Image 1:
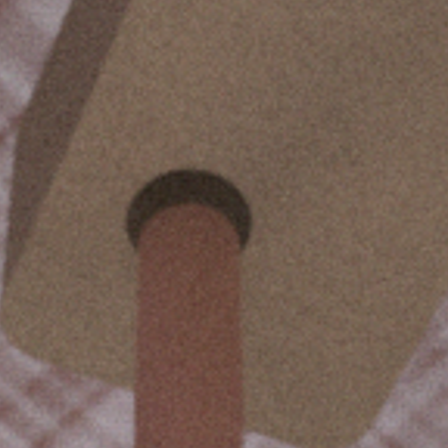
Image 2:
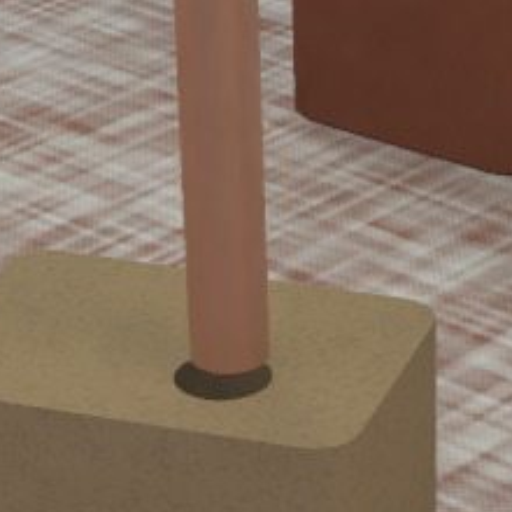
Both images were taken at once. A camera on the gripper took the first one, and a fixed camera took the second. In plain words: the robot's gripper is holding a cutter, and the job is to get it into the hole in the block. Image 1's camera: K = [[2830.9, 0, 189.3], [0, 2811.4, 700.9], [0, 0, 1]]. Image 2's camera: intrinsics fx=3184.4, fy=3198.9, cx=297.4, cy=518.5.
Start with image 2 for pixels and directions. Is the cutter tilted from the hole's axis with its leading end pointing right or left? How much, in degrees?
0 degrees
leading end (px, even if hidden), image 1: (189, 242)
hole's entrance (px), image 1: (189, 223)
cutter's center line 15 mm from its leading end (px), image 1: (189, 369)
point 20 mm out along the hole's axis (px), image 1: (189, 393)
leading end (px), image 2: (230, 361)
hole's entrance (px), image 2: (223, 376)
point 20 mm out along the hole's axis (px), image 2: (214, 159)
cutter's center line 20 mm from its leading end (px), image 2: (221, 143)
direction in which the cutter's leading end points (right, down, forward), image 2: [0.02, 0.86, 0.51]
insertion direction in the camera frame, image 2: [0.02, 0.86, 0.51]
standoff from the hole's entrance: 1.4 mm
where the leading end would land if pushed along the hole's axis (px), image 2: (230, 376)
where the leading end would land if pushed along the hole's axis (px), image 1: (189, 231)
